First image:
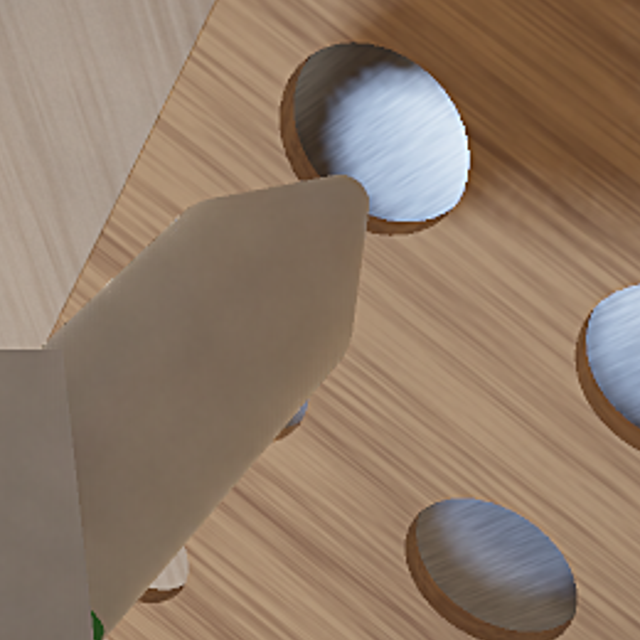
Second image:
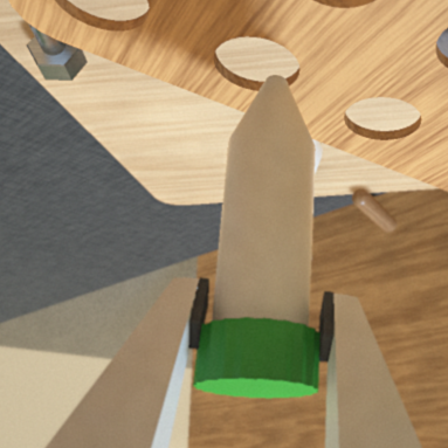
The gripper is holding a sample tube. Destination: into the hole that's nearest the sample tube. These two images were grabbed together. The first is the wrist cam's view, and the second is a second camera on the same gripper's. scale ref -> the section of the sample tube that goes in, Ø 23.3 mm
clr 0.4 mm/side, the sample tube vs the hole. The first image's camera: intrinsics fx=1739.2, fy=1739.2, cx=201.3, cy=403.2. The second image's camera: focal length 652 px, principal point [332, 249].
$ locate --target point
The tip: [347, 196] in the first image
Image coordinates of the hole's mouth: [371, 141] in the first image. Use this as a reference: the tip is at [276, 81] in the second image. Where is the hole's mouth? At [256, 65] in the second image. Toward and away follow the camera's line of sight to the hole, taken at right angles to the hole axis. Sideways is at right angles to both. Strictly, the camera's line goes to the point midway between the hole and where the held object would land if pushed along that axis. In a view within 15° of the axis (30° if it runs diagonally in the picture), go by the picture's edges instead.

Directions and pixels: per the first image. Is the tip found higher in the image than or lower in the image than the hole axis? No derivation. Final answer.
Lower
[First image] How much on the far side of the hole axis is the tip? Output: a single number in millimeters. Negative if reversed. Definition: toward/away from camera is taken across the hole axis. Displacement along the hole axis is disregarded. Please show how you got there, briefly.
The first image: tip at [347, 196], hole at [371, 141]
The second image: tip at [276, 81], hole at [256, 65]
Let g be the gap along the axis, d the offset away from the first image's camera, and s the offset downward in the first image
s ≈ 2.6 mm
In the first image it looks 6.3 mm out along the axis: 0.61 g + 0.79 d - 0.01 s = 6.3
In the second image it looks 5.9 mm across the axis (right is positive): 0.85 d + 0.53 s = 5.9
Solving: g = 3.5 mm, d = 5.3 mm
Final answer: 5.3
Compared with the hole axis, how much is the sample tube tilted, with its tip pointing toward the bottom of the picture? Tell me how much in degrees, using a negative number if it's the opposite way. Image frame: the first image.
-1
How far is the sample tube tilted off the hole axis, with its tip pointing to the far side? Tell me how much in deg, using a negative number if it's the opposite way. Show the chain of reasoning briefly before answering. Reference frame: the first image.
If it were straight, the sample tube would be seen about 39° from end-on
It's seen about 42° from end-on
Its tail end leans 42 - 39 = 3° to the far side, so its tip points to the near side
Final answer: -3
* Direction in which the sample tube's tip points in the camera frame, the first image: [0.52, -0.57, 0.64]
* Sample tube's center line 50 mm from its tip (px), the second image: [265, 249]
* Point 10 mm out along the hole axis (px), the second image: [252, 96]
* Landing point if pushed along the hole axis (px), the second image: [277, 71]
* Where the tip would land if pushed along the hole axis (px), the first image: [360, 183]
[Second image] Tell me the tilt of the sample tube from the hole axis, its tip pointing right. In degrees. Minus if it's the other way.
-3
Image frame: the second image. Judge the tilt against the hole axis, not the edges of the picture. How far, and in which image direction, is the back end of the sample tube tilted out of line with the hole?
3° to the right
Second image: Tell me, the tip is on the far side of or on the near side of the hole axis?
Far side
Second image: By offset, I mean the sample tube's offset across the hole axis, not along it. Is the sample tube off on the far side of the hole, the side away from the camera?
Yes
